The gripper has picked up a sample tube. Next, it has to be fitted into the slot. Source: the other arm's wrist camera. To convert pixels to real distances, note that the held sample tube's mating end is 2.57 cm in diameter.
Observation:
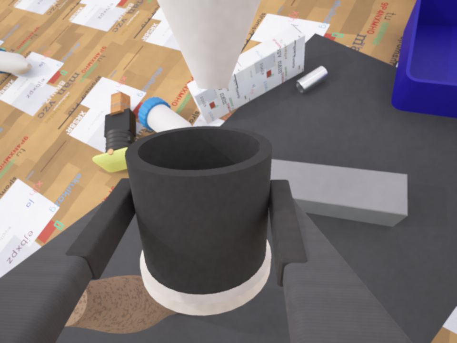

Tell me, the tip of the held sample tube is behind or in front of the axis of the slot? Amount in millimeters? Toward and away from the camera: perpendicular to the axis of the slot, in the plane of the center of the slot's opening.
2.6 mm in front
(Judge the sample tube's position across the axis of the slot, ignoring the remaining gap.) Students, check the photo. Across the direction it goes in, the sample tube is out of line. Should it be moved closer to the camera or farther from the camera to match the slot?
Farther
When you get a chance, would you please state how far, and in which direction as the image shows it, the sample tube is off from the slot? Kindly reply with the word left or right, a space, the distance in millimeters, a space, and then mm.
right 3.7 mm
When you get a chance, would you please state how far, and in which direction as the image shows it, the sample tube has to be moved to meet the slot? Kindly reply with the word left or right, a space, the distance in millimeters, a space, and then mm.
left 3.7 mm
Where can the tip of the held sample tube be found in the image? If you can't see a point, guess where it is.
x=212, y=87
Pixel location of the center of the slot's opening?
x=199, y=145
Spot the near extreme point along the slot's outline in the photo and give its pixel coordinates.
x=199, y=169
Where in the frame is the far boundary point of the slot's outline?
x=200, y=128
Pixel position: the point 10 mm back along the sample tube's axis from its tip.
x=211, y=35
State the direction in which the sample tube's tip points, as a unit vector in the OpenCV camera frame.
[0.02, 0.90, 0.43]
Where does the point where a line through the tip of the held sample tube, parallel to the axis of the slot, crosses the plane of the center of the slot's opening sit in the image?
x=215, y=148
